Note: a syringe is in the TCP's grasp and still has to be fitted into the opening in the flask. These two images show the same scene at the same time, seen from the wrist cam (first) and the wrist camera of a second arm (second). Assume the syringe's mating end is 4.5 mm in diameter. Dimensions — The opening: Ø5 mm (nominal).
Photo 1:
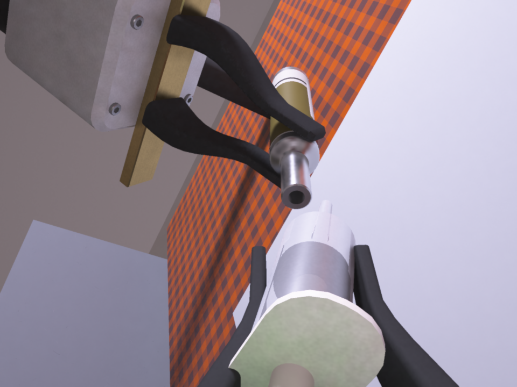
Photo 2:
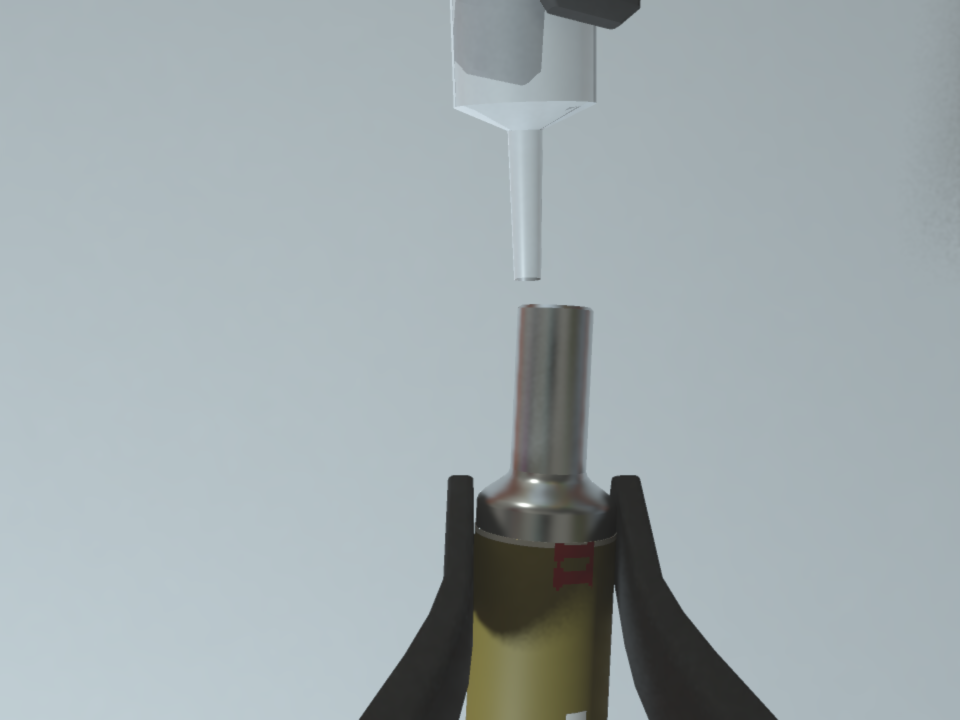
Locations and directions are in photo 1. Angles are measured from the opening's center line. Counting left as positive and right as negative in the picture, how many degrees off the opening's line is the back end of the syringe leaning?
9°
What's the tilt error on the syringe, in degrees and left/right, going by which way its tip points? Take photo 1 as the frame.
9° right
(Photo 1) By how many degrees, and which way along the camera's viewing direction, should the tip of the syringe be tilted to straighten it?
10° toward the camera
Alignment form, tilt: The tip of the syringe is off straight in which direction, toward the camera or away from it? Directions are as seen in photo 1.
The tip is off straight by 10° away from the camera.
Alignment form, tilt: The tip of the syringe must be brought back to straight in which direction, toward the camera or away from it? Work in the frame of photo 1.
The tip must be brought back 10° toward the camera.
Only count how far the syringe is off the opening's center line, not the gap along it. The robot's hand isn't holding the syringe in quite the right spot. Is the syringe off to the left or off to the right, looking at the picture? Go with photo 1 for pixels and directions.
It's off to the right.
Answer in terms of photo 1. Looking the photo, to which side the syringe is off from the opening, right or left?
Right
